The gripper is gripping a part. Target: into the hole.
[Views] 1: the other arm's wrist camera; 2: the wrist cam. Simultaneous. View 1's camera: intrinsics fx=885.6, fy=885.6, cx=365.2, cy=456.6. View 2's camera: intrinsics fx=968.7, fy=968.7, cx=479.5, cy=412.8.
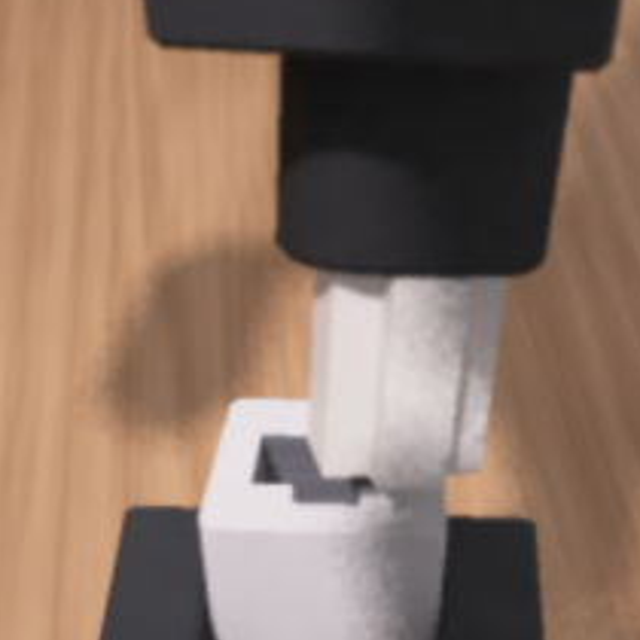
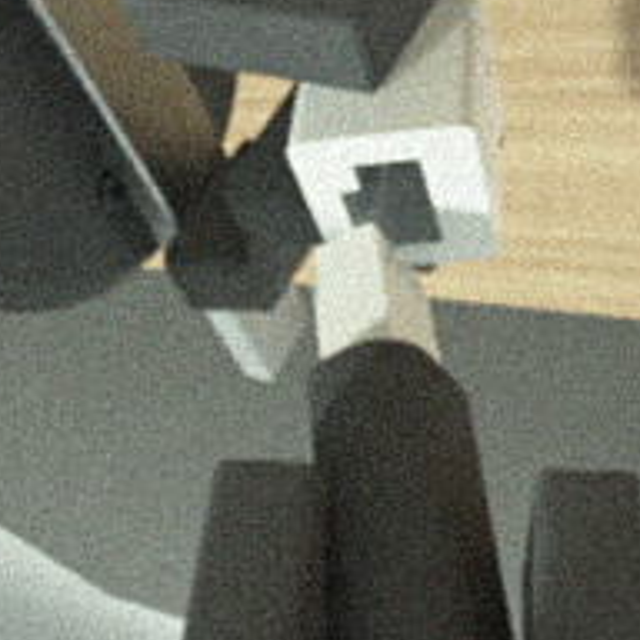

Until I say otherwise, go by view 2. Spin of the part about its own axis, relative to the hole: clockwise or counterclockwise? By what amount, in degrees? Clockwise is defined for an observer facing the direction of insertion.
Counterclockwise, 14°

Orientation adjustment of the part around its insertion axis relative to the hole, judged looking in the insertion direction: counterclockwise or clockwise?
clockwise

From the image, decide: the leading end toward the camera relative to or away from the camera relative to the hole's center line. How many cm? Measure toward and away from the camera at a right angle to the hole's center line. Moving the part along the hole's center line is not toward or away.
Away, 0.6 cm

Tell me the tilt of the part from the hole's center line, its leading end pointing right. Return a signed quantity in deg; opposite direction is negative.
-11

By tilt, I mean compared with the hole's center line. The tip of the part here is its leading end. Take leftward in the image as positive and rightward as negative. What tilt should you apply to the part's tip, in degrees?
-11°
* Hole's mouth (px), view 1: (329, 460)
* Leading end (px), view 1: (391, 457)
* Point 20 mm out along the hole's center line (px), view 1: (327, 219)
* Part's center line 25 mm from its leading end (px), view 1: (424, 96)
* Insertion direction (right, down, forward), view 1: [-0.02, 0.81, 0.59]
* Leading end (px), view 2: (371, 266)
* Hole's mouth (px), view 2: (399, 205)
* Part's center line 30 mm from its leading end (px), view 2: (410, 533)
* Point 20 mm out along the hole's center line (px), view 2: (384, 372)
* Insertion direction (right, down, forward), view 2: [0.02, -0.85, 0.52]
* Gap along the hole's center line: 0.3 cm
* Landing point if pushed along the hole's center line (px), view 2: (374, 241)
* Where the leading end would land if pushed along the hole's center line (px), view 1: (390, 491)
